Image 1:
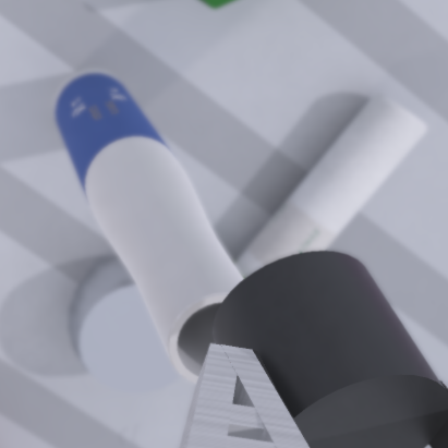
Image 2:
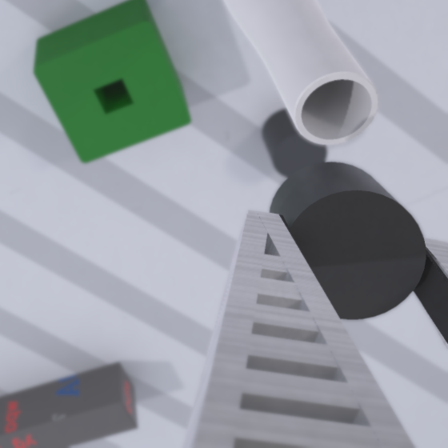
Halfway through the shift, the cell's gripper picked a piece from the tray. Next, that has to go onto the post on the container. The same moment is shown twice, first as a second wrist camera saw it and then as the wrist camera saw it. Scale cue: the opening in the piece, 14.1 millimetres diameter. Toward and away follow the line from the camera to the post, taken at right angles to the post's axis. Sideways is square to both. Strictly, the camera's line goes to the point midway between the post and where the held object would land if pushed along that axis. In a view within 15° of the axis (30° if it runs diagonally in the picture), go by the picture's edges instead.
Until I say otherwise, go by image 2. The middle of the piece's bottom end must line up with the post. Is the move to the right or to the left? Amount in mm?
8.4 mm right
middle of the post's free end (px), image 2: (336, 110)
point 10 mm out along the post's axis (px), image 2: (356, 143)
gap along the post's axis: 13.6 mm
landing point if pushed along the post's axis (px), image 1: (254, 260)
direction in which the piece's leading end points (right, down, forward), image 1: [-0.16, -0.69, 0.71]
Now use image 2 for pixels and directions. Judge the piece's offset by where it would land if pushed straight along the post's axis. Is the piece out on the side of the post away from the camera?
Yes
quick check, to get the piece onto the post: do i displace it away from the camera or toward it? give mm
toward the camera, 7.6 mm
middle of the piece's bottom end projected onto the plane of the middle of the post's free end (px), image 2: (305, 167)
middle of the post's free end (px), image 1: (220, 341)
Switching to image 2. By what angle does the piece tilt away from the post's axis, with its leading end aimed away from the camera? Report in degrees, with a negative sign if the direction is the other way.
+22
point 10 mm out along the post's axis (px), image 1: (242, 381)
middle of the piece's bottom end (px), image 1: (290, 308)
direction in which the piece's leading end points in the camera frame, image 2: [0.15, -0.21, 0.96]
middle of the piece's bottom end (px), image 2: (328, 218)
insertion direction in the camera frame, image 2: [0.01, -0.54, 0.84]
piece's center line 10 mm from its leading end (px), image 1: (329, 379)
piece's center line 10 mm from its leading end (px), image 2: (342, 239)
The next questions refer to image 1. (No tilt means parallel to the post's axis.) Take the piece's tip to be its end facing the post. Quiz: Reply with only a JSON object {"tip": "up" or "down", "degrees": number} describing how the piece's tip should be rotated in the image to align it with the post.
{"tip": "down", "degrees": 20}
